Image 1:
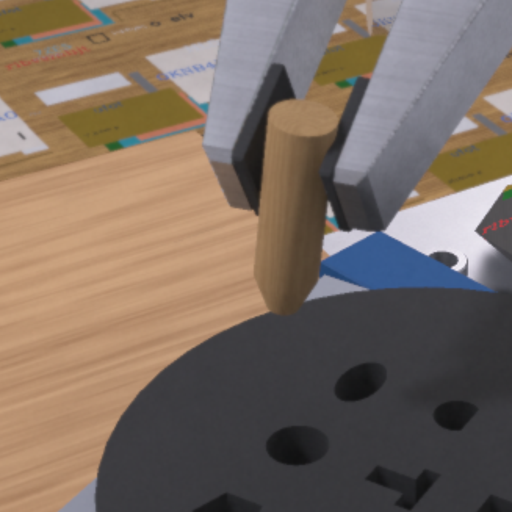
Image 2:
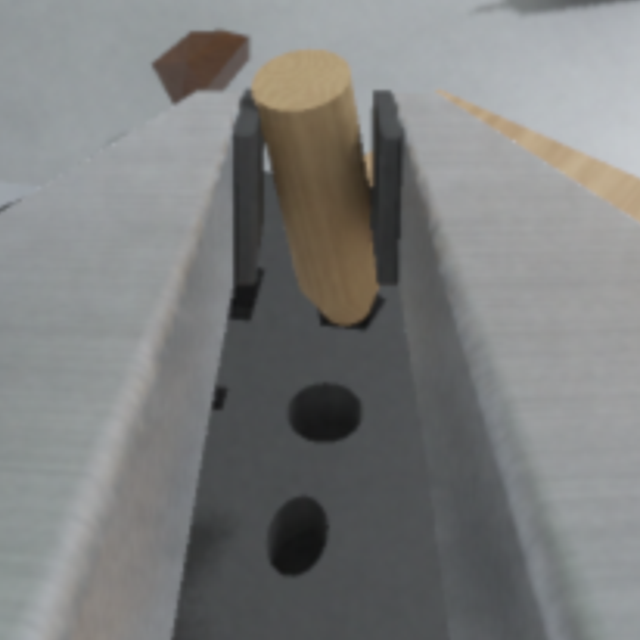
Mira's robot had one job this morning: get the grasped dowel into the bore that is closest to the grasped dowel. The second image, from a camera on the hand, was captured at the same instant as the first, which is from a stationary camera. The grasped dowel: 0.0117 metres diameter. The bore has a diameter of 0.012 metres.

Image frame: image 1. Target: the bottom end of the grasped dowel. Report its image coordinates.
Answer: (282, 305)

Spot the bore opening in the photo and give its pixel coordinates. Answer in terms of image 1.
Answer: (297, 445)

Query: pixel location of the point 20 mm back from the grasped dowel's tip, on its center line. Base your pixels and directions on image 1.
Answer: (292, 215)

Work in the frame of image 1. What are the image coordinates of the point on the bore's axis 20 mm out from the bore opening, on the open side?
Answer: (295, 359)

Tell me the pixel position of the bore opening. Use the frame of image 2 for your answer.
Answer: (325, 412)

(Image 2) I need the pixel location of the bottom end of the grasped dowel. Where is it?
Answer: (347, 308)

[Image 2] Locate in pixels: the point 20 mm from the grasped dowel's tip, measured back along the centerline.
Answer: (326, 203)

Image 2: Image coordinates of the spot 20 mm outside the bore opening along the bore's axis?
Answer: (322, 331)

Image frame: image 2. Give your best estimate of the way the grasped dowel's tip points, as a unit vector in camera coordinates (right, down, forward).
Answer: [0.17, 0.81, 0.56]

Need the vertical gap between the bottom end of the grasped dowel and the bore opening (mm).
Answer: 29.0

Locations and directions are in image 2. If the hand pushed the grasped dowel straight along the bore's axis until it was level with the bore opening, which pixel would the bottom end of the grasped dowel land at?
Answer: (348, 429)

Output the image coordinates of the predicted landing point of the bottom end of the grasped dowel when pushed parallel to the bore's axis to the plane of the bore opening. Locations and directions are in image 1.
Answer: (287, 430)

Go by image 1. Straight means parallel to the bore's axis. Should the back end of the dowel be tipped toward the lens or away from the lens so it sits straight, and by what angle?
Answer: Away from the lens, 4°

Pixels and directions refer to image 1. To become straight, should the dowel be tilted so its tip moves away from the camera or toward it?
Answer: It should be tilted so its tip moves toward the camera.

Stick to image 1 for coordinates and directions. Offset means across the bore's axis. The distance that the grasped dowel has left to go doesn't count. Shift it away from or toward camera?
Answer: Toward

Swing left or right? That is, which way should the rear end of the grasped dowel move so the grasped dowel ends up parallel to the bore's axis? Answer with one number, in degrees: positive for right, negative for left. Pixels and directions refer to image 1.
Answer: -6

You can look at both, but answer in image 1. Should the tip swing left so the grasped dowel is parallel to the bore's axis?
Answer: no

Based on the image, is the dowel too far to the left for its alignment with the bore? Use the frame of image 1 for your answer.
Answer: Yes

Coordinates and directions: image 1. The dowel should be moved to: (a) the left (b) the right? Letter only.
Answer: b
